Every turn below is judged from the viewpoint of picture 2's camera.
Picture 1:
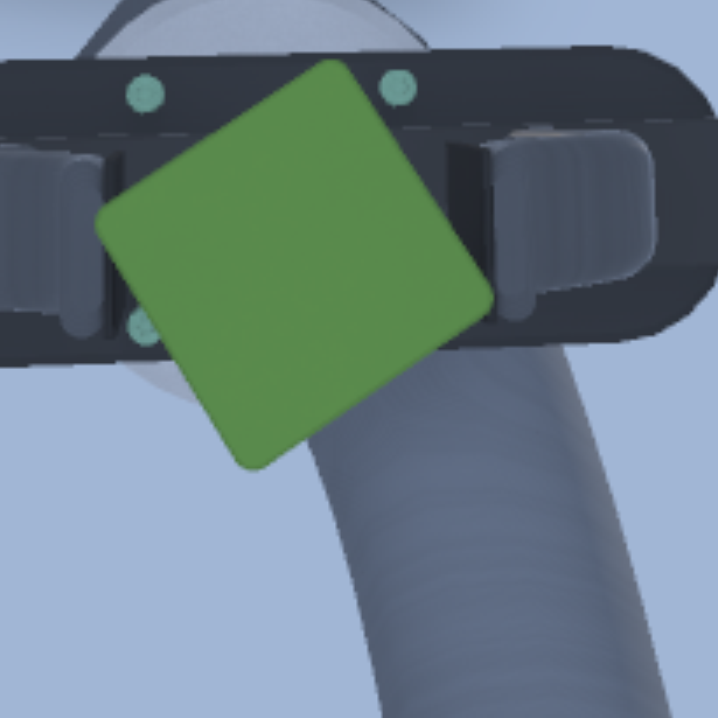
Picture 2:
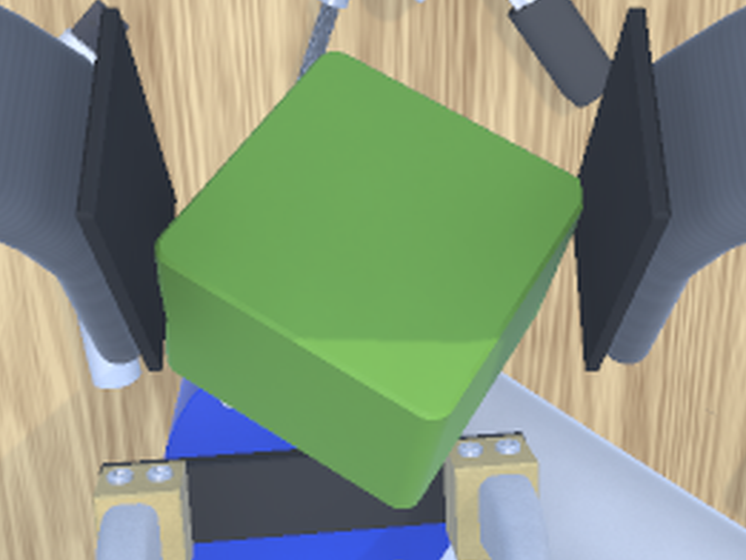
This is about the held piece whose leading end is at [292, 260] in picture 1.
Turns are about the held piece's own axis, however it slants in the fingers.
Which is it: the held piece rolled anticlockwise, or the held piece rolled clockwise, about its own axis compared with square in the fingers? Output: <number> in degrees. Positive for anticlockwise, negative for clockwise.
-31

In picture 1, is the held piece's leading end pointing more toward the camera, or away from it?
toward

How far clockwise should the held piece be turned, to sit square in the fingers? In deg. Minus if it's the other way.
-31
